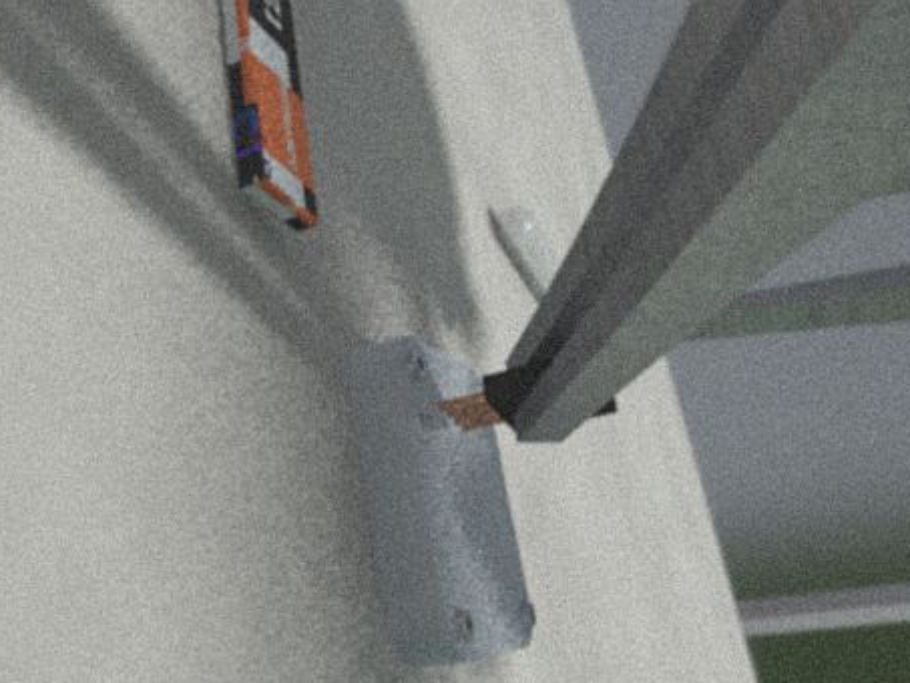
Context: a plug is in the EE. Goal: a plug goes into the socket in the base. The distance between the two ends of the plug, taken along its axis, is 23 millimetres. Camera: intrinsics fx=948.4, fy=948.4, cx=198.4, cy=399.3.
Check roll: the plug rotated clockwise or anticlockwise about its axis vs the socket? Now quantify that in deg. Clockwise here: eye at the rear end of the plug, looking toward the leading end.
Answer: Clockwise, 12 deg
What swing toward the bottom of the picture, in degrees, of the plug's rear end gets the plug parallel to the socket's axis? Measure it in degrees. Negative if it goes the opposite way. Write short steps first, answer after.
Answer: Leading end at [451, 417]
10 mm back along its center line: [515, 402]
If it were straight, that would be at [515, 402]
The difference has a component of 0.1 px toward the top of the picture
At about 6.6 px/mm, that's 0.1 / 6.6 = 0.0 mm
Its rear end leans asin(0.0 / 10) = 0° that way
=> 0
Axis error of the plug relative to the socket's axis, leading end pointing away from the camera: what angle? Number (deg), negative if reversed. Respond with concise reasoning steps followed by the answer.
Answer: Leading end at [451, 417]
10 mm back along its center line: [515, 402]
If it were straight, that would be at [515, 402]
The difference has a component of 0.3 px further from the camera
At about 1.58 px/mm, that's 0.3 / 1.58 = 0.2 mm
Its rear end leans asin(0.2 / 10) = 1° that way, so its leading end points nearer to the camera
=> -1
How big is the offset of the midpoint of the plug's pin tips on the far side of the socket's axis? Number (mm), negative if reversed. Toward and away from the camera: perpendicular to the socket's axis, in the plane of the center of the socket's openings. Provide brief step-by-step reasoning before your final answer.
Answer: Leading end at [451, 417], socket at [434, 422]
Gap along the axis ≈ 2.8 mm
Pushed straight in, it lands at [434, 421]
Its miss has a component of 0.1 px nearer to the camera
Scale that way ≈ 1.98 px/mm
Offset = 0.1 / 1.98 = 0.1 mm
=> -0.1
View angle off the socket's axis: 72 deg
